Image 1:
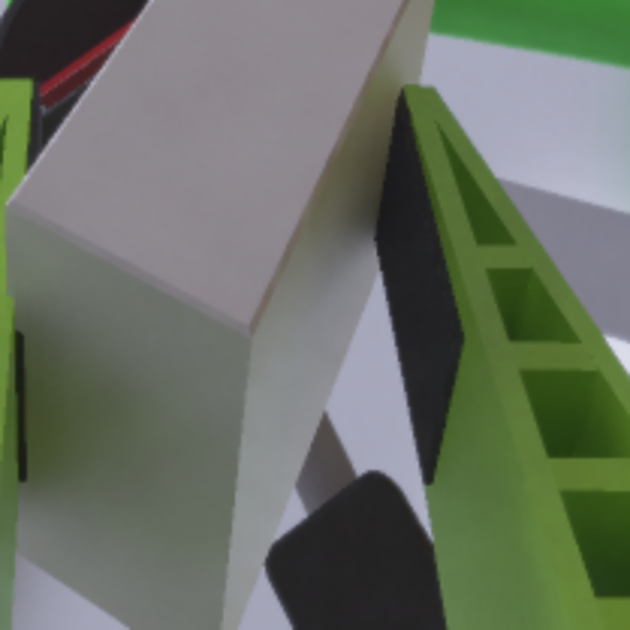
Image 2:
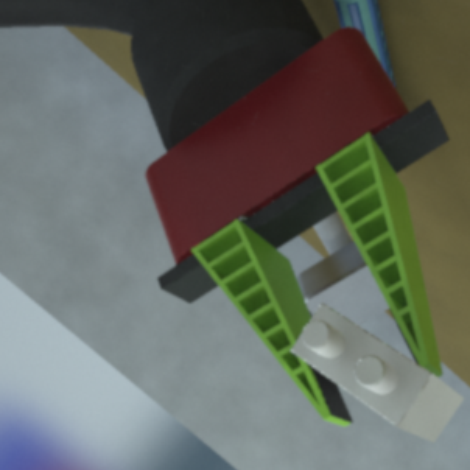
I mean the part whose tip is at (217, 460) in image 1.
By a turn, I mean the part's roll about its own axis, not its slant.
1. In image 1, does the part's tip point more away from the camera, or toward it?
Away
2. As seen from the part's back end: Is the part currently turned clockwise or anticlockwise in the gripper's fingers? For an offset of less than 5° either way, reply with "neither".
Clockwise
